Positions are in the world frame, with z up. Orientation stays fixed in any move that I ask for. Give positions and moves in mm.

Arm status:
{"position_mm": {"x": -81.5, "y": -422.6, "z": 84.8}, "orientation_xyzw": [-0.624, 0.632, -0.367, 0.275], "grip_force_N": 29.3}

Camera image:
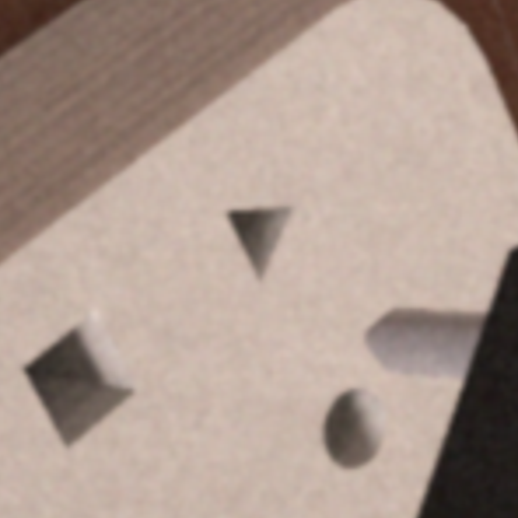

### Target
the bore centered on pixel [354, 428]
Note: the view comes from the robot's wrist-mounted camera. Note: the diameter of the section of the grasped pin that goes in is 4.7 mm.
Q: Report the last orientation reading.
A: [-0.624, 0.632, -0.367, 0.275]
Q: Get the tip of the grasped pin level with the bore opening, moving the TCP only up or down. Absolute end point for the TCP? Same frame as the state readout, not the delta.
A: {"x": -81.5, "y": -422.6, "z": 69.1}
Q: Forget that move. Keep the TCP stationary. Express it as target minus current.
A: {"x": 0.0, "y": 0.0, "z": 0.0}
